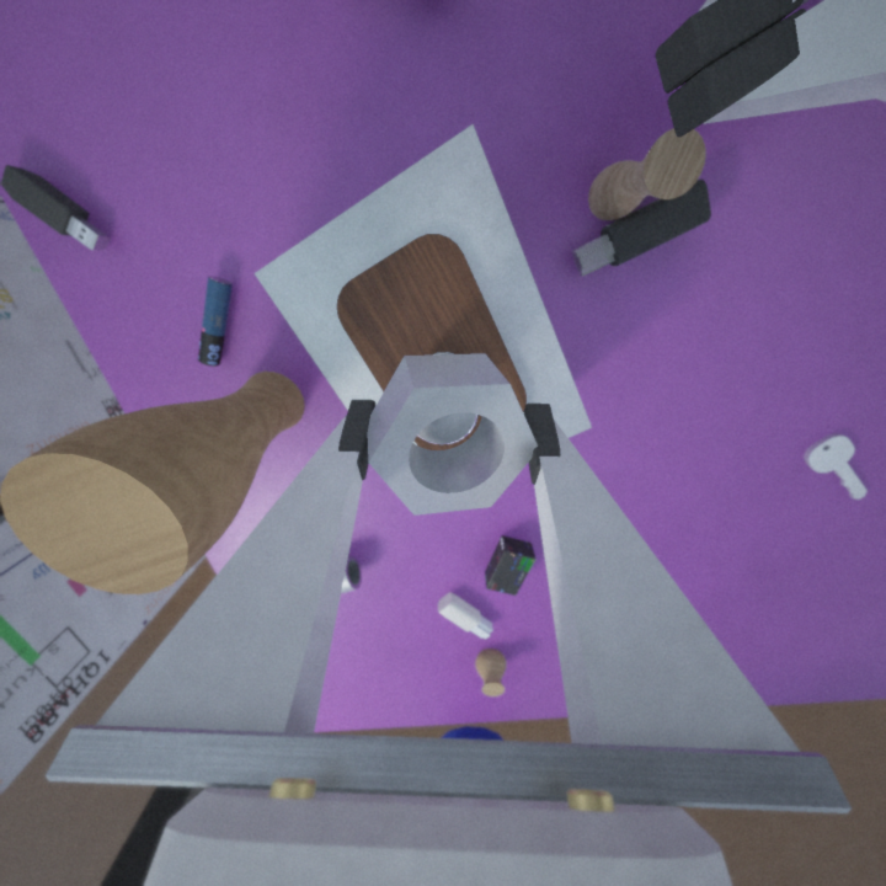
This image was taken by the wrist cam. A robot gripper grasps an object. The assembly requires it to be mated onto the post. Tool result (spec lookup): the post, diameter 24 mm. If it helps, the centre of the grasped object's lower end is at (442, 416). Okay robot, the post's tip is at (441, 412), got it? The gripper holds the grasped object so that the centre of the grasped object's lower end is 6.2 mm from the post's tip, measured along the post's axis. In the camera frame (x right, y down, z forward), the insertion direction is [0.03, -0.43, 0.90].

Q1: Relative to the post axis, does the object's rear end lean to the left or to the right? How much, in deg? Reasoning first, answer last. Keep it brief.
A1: Leading end at (442, 416)
20 mm back along its center line: (457, 454)
If it were straight, that would be at (440, 445)
The difference has a component of 17.8 px to the right
At about 3.96 px/mm, that's 17.8 / 3.96 = 4.5 mm
Its rear end leans asin(4.5 / 20) = 13° that way, so its leading end points to the left
Answer: 13° right
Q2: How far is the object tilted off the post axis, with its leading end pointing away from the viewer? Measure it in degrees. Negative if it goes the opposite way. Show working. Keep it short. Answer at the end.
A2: Leading end at (442, 416)
20 mm back along its center line: (457, 454)
If it were straight, that would be at (440, 445)
The difference has a component of 8.9 px away from the viewer
At about 3.54 px/mm, that's 8.9 / 3.54 = 2.5 mm
Its rear end leans asin(2.5 / 20) = 7° that way, so its leading end points toward the viewer
Answer: -7
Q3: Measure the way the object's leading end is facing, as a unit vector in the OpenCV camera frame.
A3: [-0.19, -0.55, 0.81]
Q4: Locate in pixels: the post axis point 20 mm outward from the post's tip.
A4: (439, 439)
